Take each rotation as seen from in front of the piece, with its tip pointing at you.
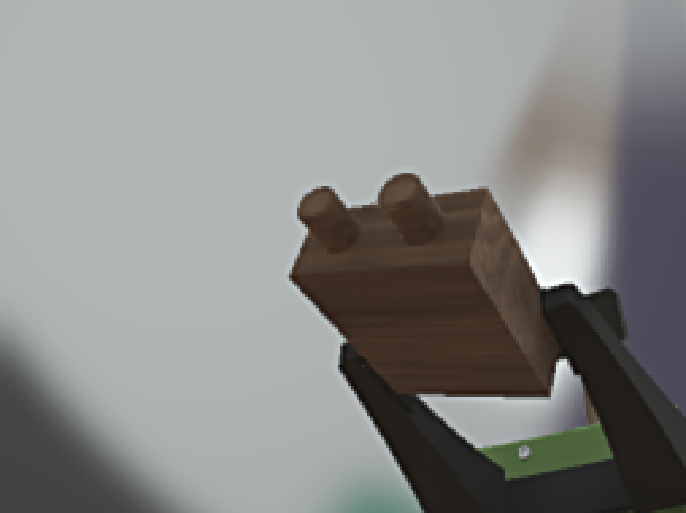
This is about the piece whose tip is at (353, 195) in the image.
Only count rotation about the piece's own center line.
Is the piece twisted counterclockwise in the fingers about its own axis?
no
